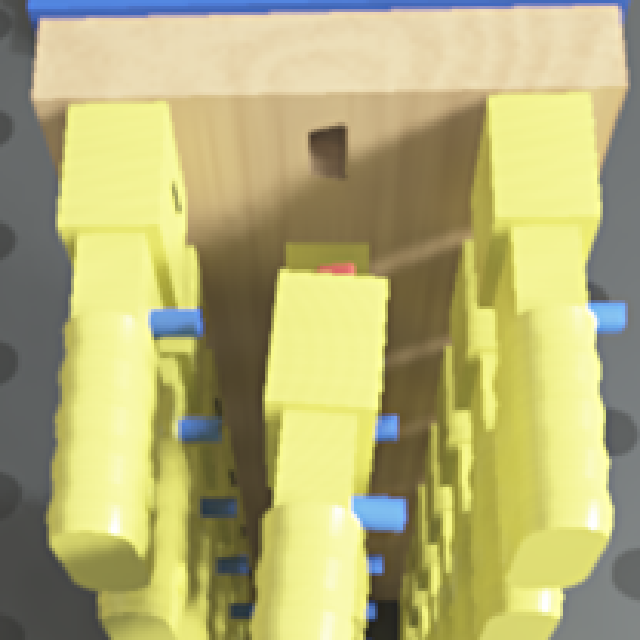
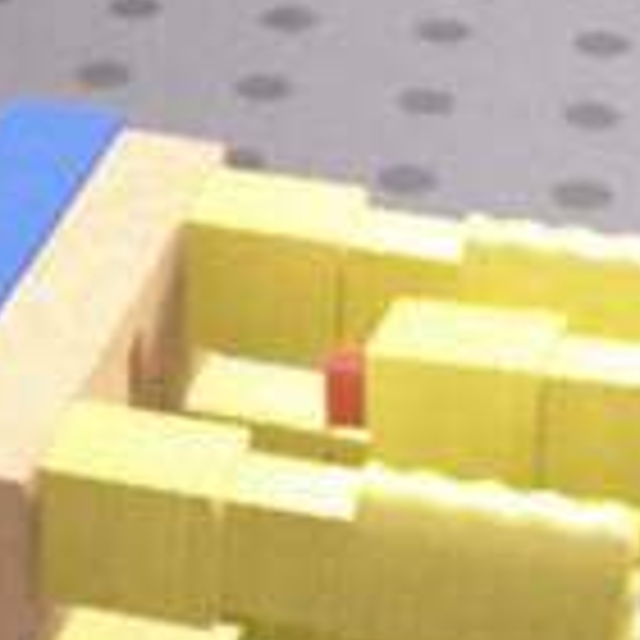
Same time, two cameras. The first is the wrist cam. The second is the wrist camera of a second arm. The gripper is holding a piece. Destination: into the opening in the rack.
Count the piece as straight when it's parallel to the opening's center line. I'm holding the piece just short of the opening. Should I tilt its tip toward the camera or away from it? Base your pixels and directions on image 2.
Toward the camera.

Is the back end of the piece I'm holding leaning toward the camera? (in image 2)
Yes.

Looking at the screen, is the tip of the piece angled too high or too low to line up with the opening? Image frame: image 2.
Too low

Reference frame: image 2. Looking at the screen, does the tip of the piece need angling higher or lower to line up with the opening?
Higher

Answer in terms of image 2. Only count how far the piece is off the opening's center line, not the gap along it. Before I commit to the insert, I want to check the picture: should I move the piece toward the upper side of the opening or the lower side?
Move it toward the lower side in the picture.

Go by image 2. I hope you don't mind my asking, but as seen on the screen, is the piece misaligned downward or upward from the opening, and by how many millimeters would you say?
Upward, 2 mm

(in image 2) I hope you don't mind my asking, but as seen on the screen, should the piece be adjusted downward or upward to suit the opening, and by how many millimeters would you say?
Downward, 2 mm
